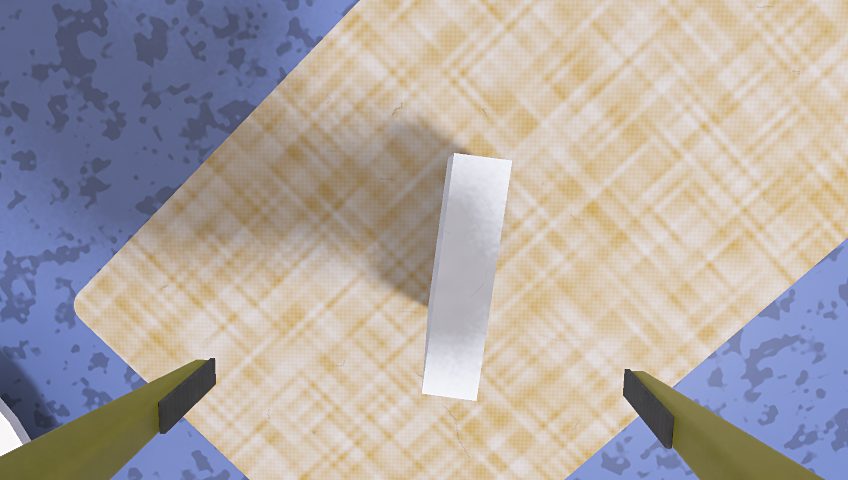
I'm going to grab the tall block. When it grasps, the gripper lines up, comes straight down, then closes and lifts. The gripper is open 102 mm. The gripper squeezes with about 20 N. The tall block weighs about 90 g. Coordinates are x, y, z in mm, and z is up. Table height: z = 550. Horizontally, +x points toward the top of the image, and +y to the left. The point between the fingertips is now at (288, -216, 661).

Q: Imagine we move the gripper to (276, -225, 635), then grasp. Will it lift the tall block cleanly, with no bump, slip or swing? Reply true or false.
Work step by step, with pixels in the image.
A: Open fingertips: (281, 377) and (621, 386)
Their height above the table: 85 mm
Way in: clear.
The fingers overlap it by 10 mm from their tips.
Width at the pads: 15 mm
Once gripped, the pads press on it head-on.
Weight: about 90 g
Center of mass: (459, 253), 33 mm horizontally from the middle of where it's gripped
The pads can hold that.
Answer: true

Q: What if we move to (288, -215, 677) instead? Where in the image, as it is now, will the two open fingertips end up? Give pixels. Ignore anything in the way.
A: (183, 396) and (641, 408)

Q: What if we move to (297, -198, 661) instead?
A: (141, 336) and (549, 347)

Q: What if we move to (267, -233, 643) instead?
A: (301, 419) and (656, 429)

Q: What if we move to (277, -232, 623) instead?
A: (314, 360) and (632, 368)
